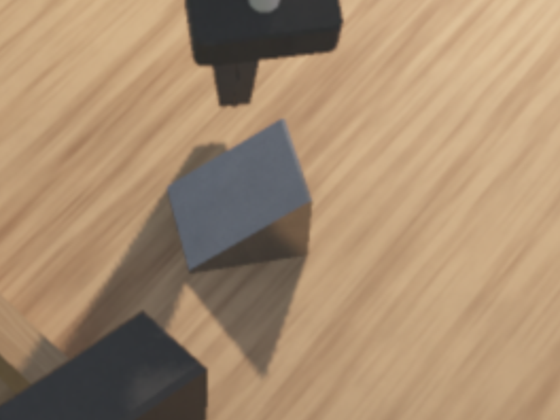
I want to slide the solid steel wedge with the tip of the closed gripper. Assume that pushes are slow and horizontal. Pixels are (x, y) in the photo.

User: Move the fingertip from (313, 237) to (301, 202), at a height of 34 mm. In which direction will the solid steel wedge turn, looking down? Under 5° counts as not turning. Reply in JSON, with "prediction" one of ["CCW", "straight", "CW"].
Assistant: {"prediction": "CCW"}
